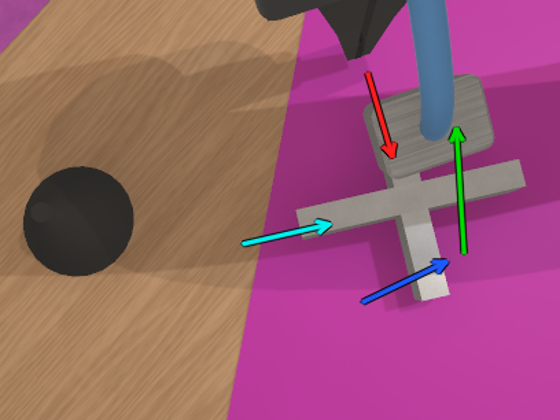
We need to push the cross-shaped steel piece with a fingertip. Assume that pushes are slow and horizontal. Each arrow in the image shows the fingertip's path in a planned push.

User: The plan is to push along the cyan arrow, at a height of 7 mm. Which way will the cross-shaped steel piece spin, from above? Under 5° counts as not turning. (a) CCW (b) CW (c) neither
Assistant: c
